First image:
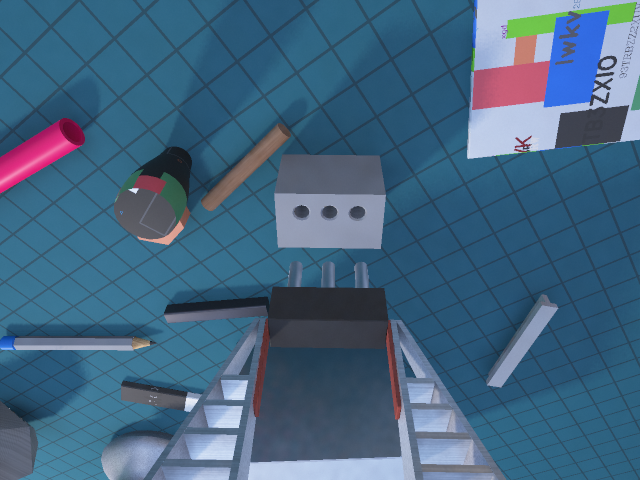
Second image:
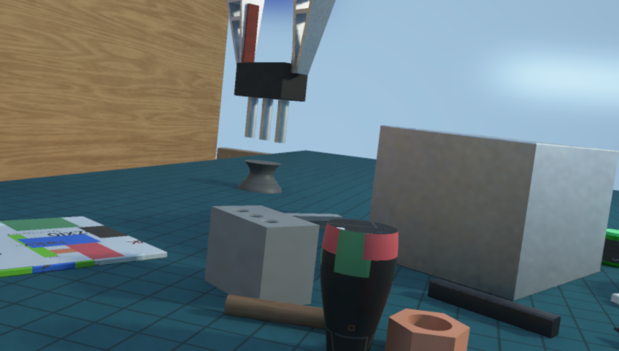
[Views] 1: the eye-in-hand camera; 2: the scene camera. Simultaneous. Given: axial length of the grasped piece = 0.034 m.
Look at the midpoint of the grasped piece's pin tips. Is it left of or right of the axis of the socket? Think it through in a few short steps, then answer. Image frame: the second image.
Leading end at (264, 139), socket at (254, 215)
Gap along the axis ≈ 34.5 mm
Pushed straight in, it lands at (256, 215)
Its miss has a component of 1.6 px right
Scale that way ≈ 2.21 px/mm
Offset = 1.6 / 2.21 = 0.7 mm
Final answer: right
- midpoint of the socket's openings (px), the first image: (329, 212)
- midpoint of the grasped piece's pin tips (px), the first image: (328, 266)
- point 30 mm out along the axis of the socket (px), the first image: (328, 256)
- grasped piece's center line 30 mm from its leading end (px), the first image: (327, 326)
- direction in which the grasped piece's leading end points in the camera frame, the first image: [0.02, -0.60, 0.80]
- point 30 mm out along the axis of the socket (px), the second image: (261, 149)
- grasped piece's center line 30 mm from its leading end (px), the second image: (270, 72)
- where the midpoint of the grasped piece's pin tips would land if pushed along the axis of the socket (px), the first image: (329, 214)
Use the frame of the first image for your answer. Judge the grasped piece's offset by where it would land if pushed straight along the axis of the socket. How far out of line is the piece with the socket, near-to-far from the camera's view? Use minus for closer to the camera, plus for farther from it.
+0.9 mm
